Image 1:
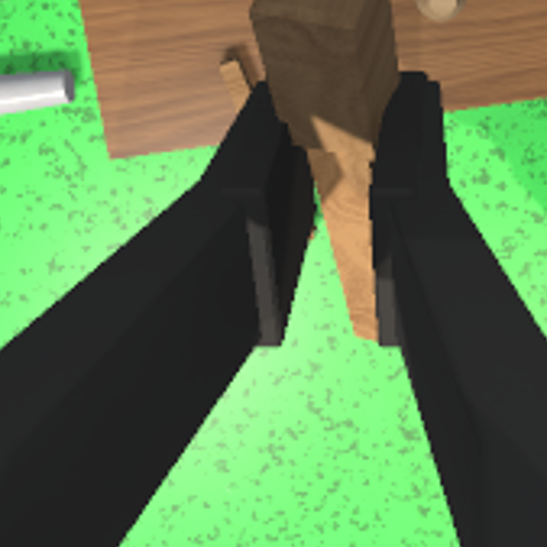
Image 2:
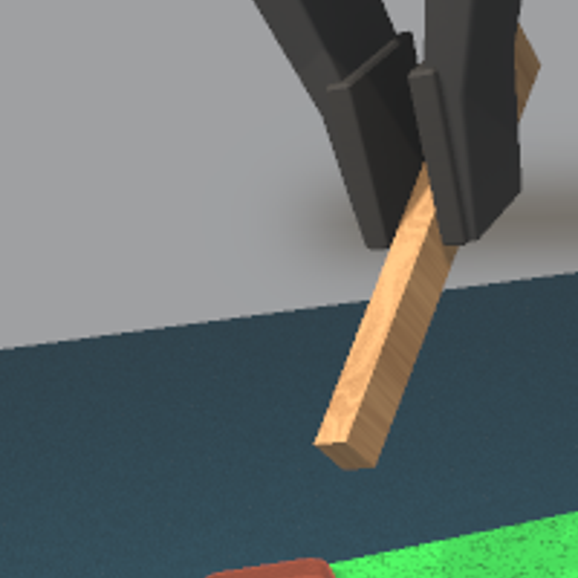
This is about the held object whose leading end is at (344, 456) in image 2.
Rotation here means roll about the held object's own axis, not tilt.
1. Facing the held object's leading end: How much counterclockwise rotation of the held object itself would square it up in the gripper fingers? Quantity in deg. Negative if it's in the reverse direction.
-13

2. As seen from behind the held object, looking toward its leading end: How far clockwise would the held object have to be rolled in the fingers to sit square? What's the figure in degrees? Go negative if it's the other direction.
-13

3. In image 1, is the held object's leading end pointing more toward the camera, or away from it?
Away
